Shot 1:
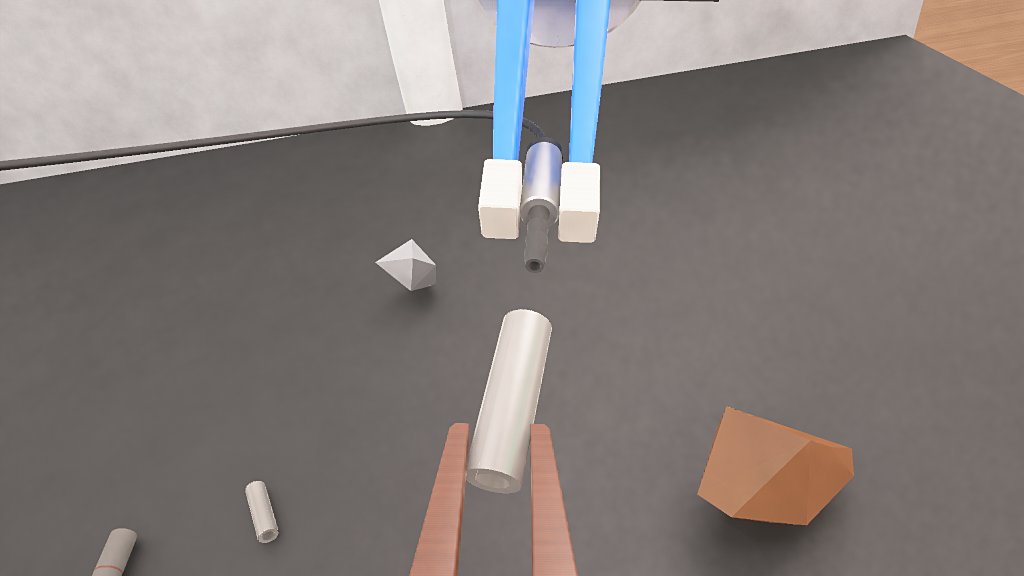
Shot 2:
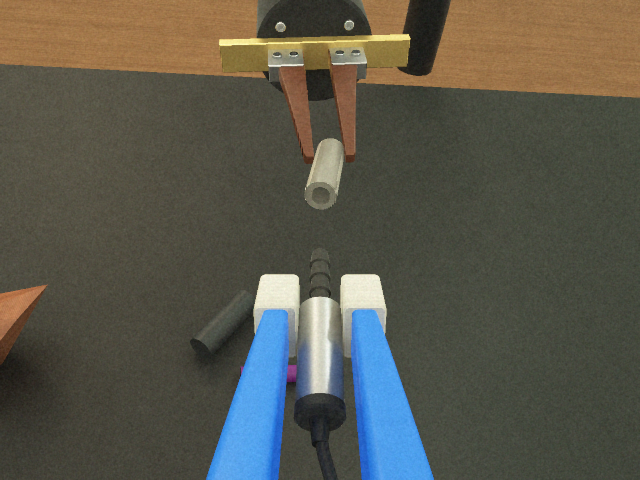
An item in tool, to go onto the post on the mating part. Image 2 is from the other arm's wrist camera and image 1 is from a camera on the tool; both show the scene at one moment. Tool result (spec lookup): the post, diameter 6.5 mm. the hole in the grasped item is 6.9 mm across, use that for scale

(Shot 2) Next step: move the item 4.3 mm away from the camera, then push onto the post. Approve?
No. Swing the item's back end 6° left and 8° toward the camera, pivoting on its leading end. Then make that move, and guide it straight on.
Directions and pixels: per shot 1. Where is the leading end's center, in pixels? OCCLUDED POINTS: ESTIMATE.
(527, 323)
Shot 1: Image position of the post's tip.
(534, 266)
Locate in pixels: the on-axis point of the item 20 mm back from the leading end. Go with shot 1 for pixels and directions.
(510, 398)
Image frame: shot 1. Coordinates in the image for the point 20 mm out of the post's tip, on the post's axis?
(529, 319)
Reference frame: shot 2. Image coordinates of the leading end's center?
(320, 195)
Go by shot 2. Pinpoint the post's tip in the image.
(319, 254)
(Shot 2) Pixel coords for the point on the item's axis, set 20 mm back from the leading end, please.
(326, 170)
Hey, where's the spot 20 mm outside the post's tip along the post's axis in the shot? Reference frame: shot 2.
(319, 215)
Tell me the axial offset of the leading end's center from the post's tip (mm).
25.5 mm
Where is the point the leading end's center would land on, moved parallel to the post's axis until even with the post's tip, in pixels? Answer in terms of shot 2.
(320, 243)
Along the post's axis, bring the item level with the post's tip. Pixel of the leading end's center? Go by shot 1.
(534, 253)
